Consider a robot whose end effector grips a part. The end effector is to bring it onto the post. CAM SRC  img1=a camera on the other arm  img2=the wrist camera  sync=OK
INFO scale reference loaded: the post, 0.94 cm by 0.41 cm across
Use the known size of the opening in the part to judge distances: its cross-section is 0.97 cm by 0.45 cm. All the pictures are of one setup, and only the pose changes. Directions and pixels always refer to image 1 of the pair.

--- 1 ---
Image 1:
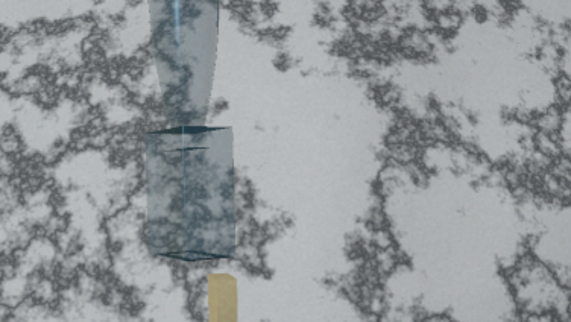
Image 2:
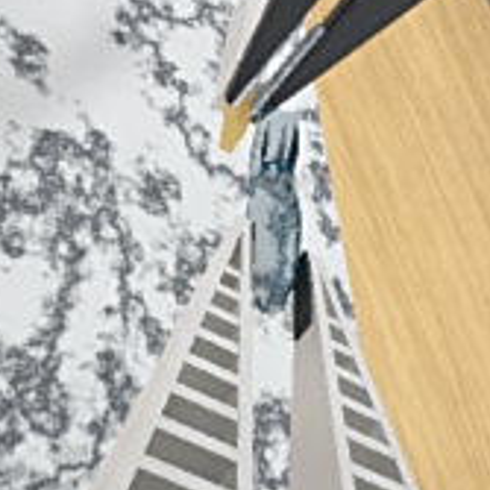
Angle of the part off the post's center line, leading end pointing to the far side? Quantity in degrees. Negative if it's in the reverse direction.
0.7
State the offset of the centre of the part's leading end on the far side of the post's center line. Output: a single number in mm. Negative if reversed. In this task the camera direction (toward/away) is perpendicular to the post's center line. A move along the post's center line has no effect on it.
-10.2
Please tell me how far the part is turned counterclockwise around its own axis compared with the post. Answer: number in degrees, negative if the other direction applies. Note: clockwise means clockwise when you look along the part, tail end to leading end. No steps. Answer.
20.2
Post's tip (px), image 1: (221, 276)
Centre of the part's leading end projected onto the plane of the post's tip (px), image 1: (191, 284)

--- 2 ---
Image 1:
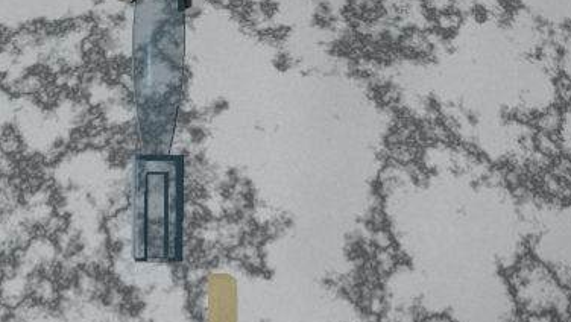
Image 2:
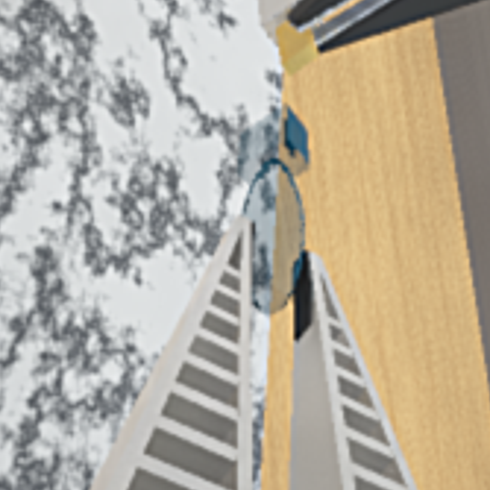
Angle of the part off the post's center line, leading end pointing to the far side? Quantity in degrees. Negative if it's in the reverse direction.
-2.2
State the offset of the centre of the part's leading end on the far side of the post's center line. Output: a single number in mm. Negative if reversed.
15.4
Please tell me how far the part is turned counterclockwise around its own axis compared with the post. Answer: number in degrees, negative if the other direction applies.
0.2
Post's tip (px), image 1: (221, 276)
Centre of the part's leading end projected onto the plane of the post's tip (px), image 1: (156, 268)

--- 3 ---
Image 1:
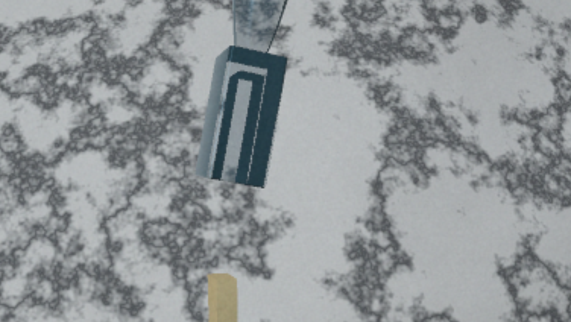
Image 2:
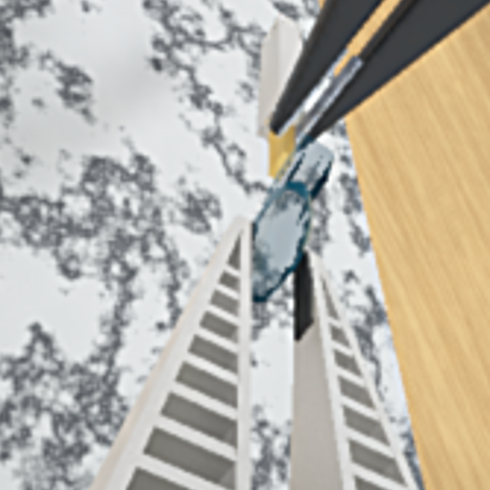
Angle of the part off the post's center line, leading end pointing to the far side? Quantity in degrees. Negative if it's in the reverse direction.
1.2
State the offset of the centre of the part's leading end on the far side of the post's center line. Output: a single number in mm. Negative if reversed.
-11.5
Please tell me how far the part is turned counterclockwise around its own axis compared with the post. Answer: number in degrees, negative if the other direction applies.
-0.6
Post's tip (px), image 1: (221, 276)
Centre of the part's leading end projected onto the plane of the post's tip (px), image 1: (230, 284)

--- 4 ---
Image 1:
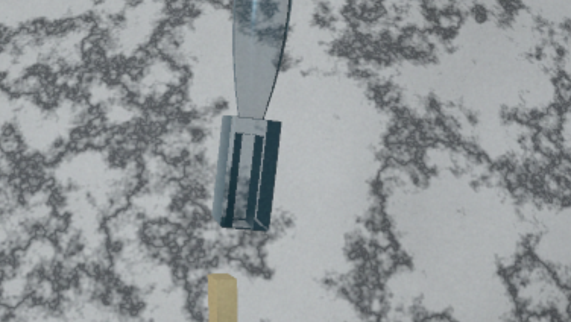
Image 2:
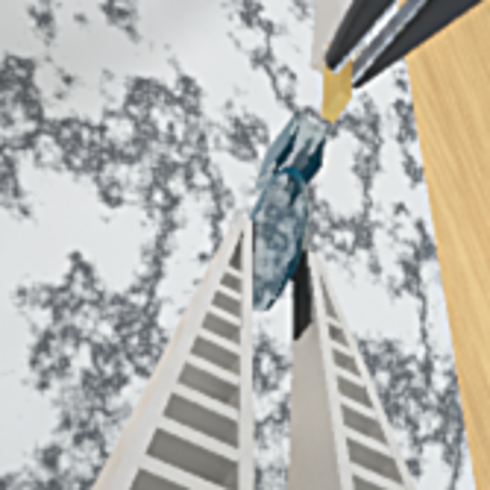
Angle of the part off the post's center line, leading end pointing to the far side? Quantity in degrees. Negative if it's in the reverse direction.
6.1
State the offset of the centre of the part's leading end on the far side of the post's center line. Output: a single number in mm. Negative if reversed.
11.7
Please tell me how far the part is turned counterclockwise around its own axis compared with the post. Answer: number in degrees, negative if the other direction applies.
-2.9
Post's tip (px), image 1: (221, 276)
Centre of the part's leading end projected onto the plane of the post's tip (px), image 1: (240, 268)

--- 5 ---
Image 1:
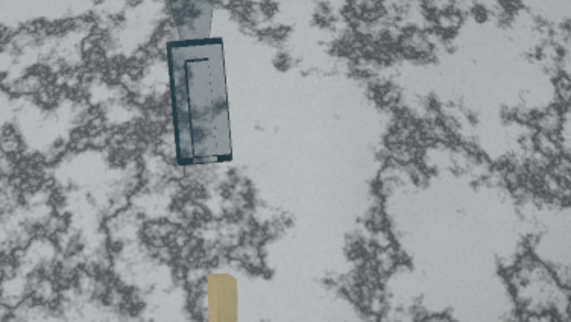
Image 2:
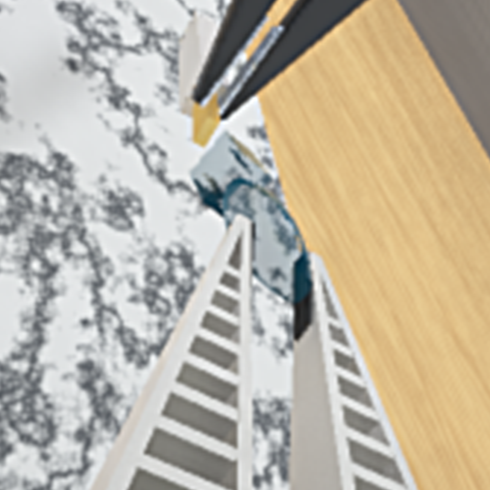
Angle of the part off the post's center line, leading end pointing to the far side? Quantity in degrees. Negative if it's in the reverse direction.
8.6
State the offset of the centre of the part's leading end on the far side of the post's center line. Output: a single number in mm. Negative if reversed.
-2.0
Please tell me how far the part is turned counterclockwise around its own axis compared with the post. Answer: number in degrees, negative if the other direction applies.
-11.1
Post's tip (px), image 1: (221, 276)
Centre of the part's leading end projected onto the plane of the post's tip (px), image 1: (208, 278)

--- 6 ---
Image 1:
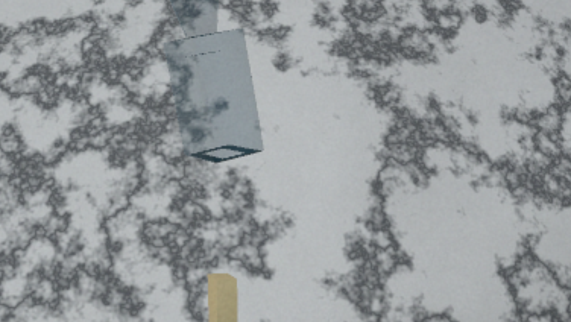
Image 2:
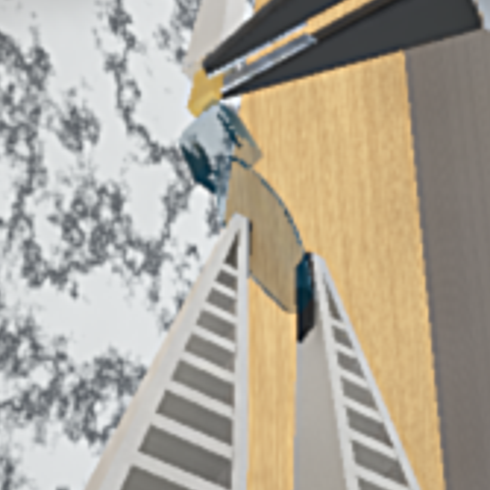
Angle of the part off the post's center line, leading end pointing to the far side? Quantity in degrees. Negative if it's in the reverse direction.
13.6
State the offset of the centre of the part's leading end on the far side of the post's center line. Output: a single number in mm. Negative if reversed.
-3.9
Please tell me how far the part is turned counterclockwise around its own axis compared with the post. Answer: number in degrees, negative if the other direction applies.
12.4
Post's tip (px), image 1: (221, 276)
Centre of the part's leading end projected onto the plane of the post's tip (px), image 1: (226, 279)
